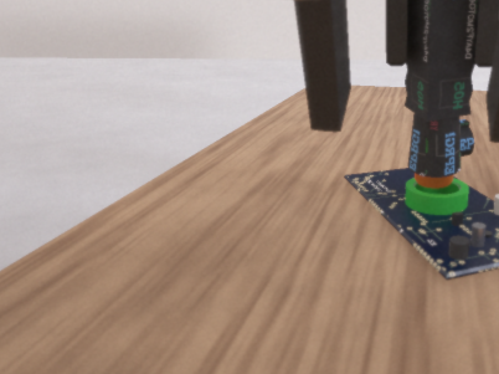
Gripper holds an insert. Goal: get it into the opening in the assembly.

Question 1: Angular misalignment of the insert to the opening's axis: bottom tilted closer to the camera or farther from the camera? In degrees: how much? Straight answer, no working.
Farther, 8°
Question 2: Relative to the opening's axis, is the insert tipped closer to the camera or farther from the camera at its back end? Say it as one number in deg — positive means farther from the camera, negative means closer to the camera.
-8
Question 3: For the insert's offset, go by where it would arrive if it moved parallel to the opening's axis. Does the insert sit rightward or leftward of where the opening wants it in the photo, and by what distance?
Leftward, 1.6 mm
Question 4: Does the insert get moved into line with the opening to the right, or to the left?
right
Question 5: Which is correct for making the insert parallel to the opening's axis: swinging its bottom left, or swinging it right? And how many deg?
Left, 1°
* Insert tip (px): [433, 179]
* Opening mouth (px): [437, 185]
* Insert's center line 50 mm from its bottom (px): [439, 60]
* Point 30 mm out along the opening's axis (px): [441, 116]
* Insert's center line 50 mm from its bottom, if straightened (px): [441, 57]
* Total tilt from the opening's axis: 8°
